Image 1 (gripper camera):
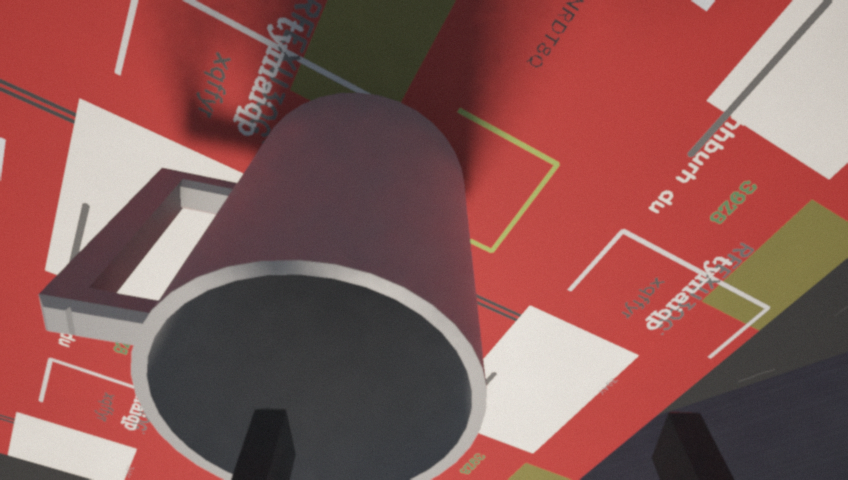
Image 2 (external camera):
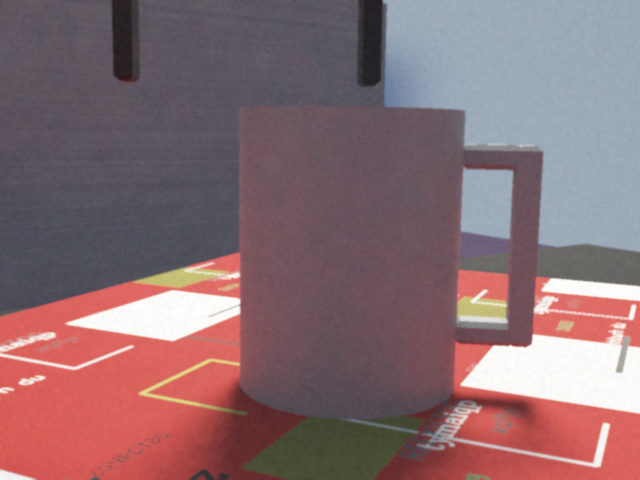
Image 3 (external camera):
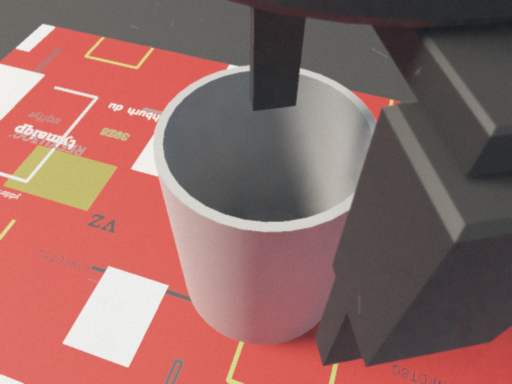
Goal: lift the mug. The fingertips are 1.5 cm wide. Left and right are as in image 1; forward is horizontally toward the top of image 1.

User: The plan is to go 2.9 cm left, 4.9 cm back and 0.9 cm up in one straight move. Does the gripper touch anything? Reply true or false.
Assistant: false
